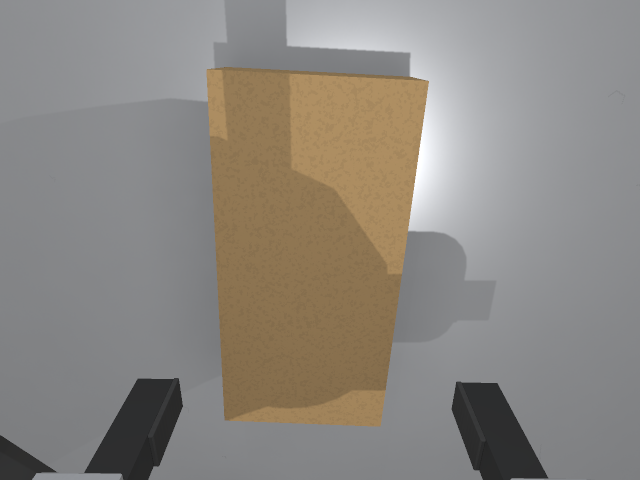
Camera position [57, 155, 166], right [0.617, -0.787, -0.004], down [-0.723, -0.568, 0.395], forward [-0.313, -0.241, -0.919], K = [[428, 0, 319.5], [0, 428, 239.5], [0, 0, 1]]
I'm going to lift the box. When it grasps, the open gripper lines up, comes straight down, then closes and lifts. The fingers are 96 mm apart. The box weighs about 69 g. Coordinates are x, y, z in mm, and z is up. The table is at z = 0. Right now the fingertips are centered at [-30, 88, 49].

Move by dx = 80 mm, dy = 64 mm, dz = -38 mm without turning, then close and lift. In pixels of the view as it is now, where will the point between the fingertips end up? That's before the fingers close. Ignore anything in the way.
[315, 78]

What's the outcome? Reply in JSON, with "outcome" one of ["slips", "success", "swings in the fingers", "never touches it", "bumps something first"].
{"outcome": "success"}

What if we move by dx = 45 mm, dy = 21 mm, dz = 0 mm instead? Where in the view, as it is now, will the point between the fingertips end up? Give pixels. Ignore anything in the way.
[355, 270]

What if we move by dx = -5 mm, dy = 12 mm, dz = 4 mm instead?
[281, 395]

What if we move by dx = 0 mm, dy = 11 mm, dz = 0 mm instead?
[292, 378]

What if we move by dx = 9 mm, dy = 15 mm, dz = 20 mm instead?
[295, 398]

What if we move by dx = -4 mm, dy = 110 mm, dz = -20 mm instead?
[52, 199]
